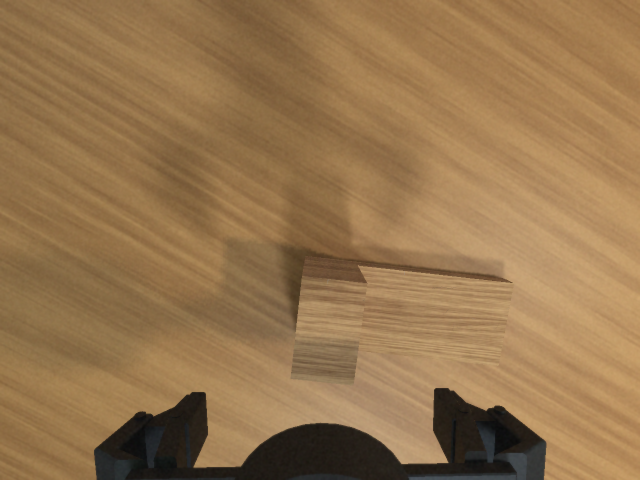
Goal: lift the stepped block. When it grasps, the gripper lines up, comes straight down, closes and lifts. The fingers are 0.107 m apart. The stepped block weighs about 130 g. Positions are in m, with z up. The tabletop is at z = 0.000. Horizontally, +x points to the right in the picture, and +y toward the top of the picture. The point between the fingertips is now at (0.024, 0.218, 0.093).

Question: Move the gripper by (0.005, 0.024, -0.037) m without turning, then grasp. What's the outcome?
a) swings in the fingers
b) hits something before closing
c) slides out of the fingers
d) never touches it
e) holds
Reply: e
